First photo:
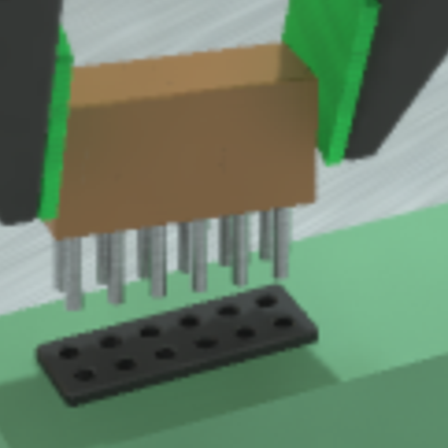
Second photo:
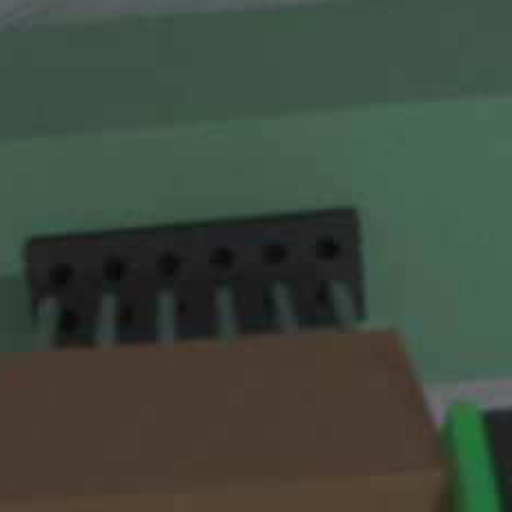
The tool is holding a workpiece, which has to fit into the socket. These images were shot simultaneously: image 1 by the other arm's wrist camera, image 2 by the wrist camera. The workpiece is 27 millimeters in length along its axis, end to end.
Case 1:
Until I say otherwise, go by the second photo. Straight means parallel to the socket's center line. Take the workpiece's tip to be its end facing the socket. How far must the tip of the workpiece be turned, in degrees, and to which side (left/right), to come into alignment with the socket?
3 degrees, right

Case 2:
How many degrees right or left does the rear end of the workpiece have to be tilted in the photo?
3° left.

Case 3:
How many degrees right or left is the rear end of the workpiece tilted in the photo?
3° right.

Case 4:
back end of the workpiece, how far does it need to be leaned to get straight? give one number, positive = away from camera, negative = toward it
+4°

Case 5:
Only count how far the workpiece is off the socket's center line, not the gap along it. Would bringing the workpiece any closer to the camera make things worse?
Yes

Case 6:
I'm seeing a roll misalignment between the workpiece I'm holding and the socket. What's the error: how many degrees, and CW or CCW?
5° CW

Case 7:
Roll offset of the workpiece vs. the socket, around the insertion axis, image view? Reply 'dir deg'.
cw 5

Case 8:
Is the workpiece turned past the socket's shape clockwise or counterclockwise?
clockwise
